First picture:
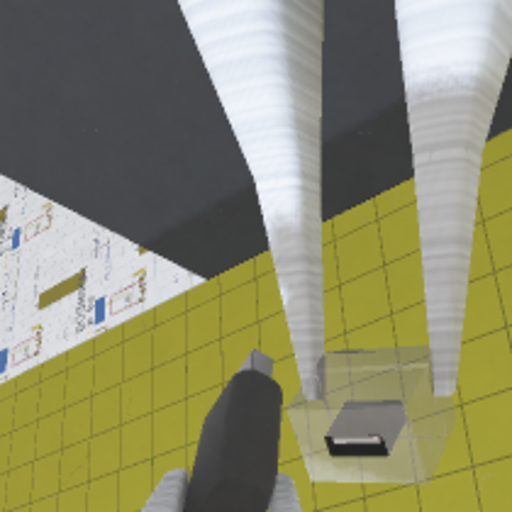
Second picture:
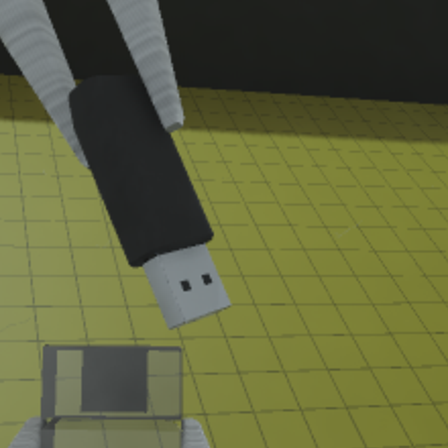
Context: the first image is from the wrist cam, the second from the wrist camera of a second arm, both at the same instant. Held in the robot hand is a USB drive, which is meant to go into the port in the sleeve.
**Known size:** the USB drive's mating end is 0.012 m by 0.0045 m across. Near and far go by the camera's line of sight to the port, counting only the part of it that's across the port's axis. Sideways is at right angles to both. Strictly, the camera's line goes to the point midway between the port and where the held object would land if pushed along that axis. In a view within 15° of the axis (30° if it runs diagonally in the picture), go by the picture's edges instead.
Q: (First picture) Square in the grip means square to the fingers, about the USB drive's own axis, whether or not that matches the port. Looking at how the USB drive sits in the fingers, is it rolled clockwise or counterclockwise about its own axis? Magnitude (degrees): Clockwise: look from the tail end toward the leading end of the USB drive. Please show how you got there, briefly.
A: Across its leading end, its midline runs from (237, 371) to (257, 383)
Square in the fingers, that would run from (235, 377) to (259, 378)
So it's rolled about 30° clockwise
So: clockwise, 30°
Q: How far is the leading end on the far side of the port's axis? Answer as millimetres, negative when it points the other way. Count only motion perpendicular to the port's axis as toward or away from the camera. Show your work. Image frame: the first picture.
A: The first picture: leading end at (247, 377), port at (355, 446)
The second picture: leading end at (201, 318), port at (115, 347)
Let g be the gap along the axis, d the offset away from the first picture's camera, and s the offset to the right in the first picture
s ≈ -24.1 mm
In the first picture it looks -1.0 mm out along the axis: 0.68 g + 0.73 d + 0.08 s = -1.0
In the second picture it looks 5.1 mm out along the axis: 1.0 g - 0.04 d - 0.04 s = 5.1
Solving: g = 4.0 mm, d = -2.5 mm
So: -2.5
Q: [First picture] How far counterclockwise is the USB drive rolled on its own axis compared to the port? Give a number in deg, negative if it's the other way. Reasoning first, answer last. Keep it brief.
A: Across its leading end, its midline runs from (237, 371) to (257, 383)
Matched to the port, that would run from (244, 367) to (251, 387)
So it's rolled about 41° counterclockwise
So: 41
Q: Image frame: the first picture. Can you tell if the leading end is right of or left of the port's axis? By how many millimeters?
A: left, 24.1 mm
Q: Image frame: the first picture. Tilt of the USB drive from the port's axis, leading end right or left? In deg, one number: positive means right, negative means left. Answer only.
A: -15
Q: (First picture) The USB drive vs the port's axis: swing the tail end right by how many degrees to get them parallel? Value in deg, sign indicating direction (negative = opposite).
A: -15
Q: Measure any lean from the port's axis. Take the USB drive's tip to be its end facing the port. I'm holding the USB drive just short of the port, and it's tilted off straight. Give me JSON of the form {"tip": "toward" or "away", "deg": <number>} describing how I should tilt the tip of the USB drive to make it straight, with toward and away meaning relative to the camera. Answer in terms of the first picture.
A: {"tip": "toward", "deg": 17}
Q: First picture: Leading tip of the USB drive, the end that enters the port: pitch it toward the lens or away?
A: Toward the lens
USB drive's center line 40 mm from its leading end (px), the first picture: (228, 502)
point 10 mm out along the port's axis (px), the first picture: (337, 479)
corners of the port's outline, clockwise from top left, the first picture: (323, 436), (382, 435), (389, 457), (330, 456)
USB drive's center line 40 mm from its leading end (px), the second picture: (112, 108)
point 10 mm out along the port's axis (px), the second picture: (116, 296)
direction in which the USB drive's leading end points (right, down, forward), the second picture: [0.38, 0.91, -0.17]
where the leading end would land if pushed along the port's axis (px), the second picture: (201, 342)
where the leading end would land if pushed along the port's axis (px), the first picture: (256, 366)
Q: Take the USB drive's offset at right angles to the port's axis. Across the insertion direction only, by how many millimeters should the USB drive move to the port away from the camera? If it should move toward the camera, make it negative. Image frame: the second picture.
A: +18.9 mm
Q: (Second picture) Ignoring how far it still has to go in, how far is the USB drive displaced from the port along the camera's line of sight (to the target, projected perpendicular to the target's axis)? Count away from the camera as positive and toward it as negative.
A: -18.9 mm
